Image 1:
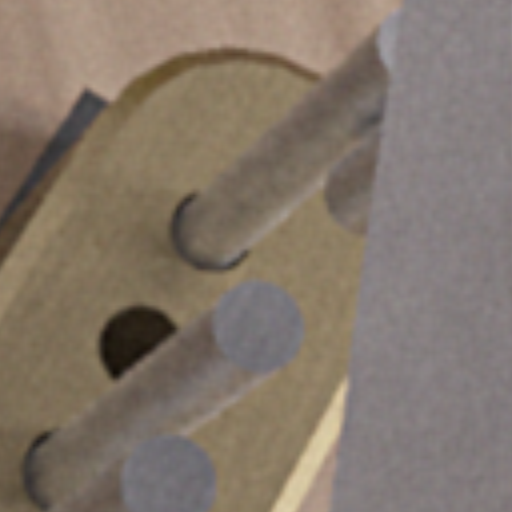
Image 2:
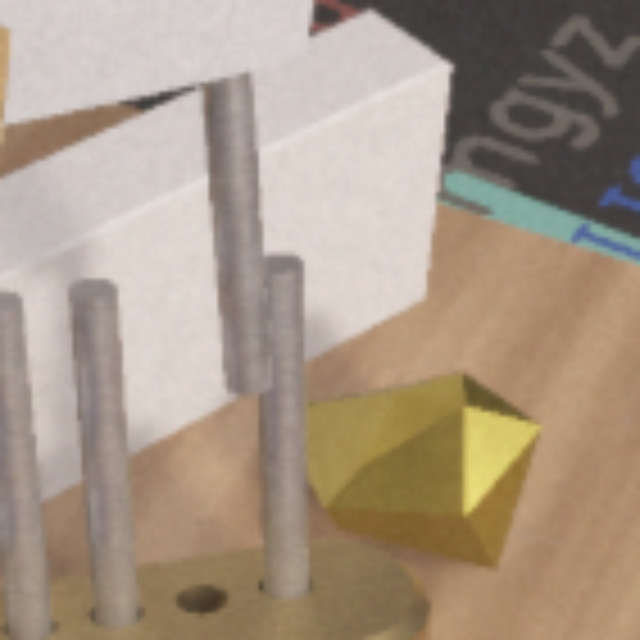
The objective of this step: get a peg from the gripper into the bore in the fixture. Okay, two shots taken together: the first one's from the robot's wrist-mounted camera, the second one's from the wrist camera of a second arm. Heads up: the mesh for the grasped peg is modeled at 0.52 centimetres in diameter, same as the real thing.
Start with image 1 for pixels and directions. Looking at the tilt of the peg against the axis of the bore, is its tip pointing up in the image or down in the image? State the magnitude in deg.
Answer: Can't tell exactly from this view: somewhere between 14° up and 14° down. I'd look again from closer, or from another side.

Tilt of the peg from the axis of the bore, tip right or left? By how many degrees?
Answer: Hard to tell from this view: somewhere between 8° left and 20° right. A closer look or another angle would help.

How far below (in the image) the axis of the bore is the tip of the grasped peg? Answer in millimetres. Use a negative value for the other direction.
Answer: -3.5
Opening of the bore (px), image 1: (141, 348)
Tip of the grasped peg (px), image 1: (363, 195)
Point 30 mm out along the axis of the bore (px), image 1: (286, 227)
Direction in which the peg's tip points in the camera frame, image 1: [-0.48, 0.31, 0.82]
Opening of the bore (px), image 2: (201, 599)
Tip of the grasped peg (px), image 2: (248, 383)
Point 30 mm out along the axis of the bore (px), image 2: (190, 358)
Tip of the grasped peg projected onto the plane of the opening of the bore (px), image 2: (255, 607)
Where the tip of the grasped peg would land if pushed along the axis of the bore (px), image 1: (221, 309)

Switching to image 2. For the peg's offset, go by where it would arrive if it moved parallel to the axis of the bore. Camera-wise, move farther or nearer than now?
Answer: Farther

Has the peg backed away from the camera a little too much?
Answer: No
